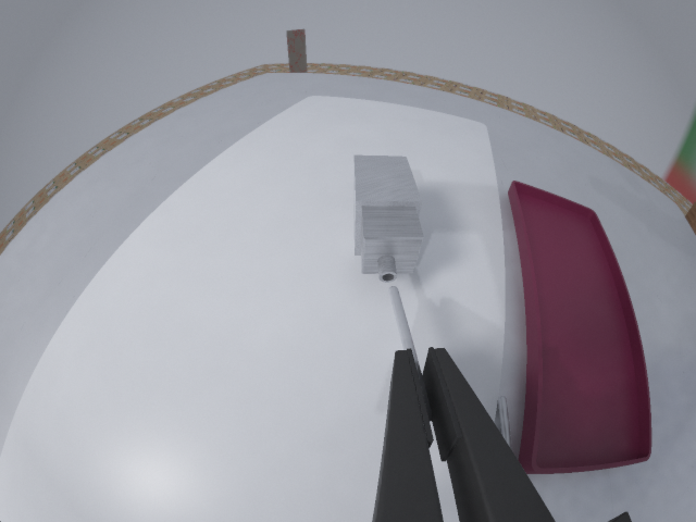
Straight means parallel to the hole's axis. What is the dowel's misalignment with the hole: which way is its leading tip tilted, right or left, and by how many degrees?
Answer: Left, 8 degrees

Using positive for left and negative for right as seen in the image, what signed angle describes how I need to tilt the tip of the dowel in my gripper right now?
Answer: -8°

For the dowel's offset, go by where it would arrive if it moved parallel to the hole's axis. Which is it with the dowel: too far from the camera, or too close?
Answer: Too close to the camera, 6.1 mm.

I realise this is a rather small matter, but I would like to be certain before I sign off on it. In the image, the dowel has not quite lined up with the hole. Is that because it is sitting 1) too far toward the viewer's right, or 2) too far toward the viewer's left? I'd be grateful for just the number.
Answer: 1
